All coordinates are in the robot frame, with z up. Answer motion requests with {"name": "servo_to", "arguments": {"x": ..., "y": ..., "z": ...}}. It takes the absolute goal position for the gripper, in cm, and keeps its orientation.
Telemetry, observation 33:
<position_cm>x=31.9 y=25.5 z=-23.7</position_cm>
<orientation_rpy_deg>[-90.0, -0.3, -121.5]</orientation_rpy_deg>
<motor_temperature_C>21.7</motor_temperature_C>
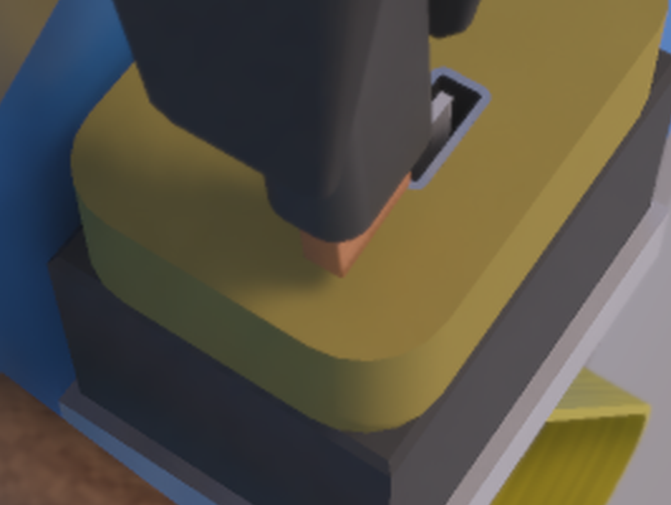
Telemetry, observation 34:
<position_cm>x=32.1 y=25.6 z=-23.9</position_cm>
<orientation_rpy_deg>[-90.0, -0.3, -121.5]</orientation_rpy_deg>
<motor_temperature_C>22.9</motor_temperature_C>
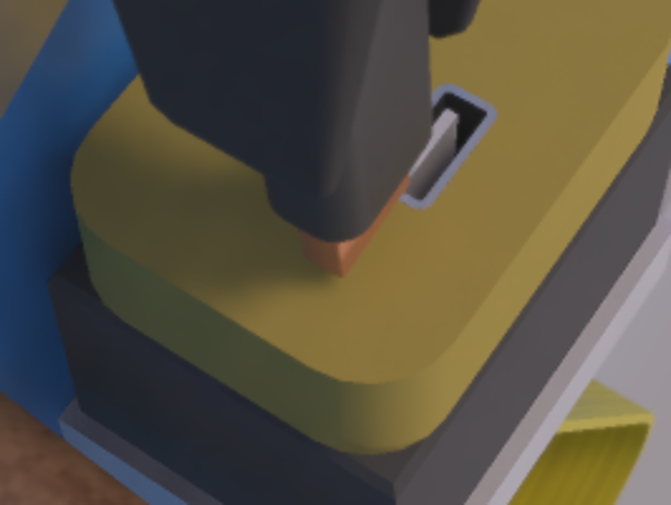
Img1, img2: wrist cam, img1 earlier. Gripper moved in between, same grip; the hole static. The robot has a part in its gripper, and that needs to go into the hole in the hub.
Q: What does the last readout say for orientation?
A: [-90.0, -0.3, -121.5]
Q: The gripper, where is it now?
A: x=32.1 y=25.6 z=-23.9
